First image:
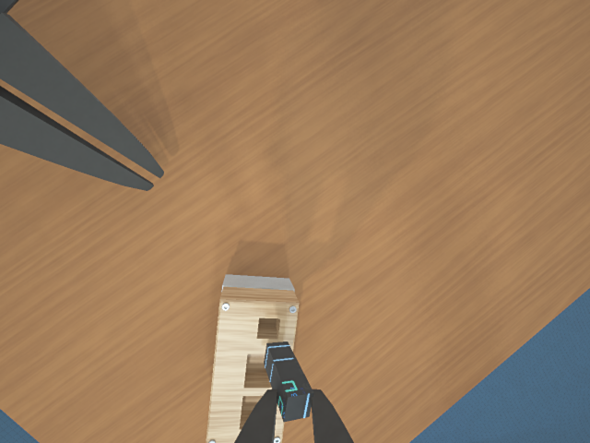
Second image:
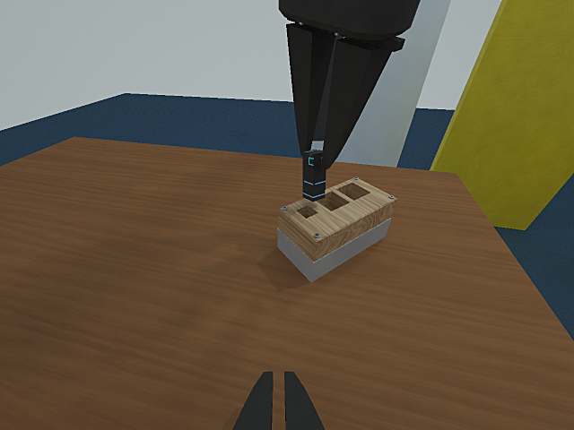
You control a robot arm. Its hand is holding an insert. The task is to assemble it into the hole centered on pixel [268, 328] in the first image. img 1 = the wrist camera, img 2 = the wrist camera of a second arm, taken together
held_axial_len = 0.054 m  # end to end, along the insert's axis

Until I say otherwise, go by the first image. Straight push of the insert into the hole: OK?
Not yet. Tilt the insert's rear end 10° to the left and 8° toward the viewer, pivoting on its tip. Move the insert 0.28 cm to the left and 1.64 cm toward the viewer. Then push it straight in.

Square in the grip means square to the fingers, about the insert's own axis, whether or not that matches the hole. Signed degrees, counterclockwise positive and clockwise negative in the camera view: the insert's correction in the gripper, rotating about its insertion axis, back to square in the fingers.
10°
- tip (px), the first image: (275, 352)
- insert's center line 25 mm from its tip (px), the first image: (284, 374)
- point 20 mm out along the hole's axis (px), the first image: (270, 341)
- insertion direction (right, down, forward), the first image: [-0.17, -0.10, 0.98]
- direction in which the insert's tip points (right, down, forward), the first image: [-0.35, -0.20, 0.92]
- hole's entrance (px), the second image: (307, 211)
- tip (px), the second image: (313, 197)
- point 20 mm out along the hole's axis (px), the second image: (308, 197)
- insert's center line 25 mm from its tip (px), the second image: (314, 177)
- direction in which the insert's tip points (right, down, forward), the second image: [0.05, 0.89, 0.44]
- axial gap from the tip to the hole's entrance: 1.02 cm
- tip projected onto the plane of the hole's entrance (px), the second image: (313, 204)
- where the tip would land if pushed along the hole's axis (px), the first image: (274, 345)
